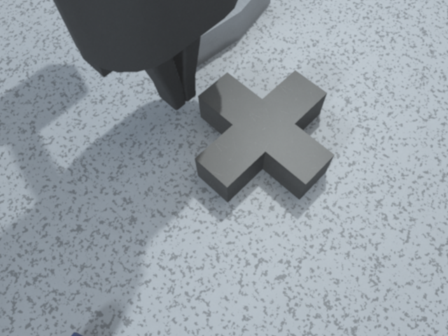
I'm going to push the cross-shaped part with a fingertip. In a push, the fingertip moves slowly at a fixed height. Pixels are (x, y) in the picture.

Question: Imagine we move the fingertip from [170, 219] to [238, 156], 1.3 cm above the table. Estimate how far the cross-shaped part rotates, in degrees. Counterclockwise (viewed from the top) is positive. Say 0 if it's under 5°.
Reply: 0
